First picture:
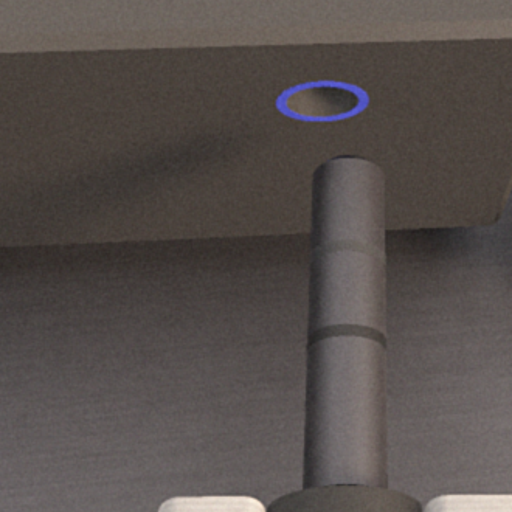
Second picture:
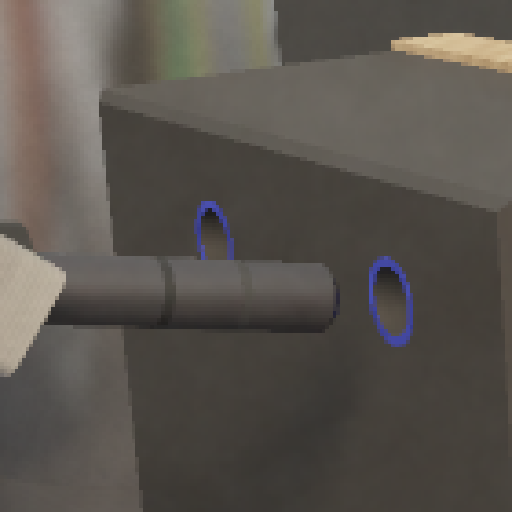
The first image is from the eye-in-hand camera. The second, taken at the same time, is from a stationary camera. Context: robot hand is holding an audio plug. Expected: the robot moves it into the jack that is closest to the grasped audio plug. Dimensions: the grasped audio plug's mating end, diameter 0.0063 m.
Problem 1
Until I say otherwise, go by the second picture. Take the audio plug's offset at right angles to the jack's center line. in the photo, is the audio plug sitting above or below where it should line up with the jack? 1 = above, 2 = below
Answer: 1
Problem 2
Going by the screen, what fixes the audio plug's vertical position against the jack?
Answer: Bring it lower
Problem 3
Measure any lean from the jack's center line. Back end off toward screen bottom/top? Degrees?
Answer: Toward screen top, 11°
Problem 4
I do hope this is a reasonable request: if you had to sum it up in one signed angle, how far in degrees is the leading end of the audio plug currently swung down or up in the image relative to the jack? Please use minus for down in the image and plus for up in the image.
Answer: -11°
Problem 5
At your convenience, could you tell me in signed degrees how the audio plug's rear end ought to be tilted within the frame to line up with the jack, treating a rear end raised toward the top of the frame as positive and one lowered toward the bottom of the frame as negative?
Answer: -11°
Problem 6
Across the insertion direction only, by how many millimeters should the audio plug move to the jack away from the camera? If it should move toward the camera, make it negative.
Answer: +2.4 mm
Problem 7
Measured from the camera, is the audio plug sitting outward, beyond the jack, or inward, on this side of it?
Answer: Inward
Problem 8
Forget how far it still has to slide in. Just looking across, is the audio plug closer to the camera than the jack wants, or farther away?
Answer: closer
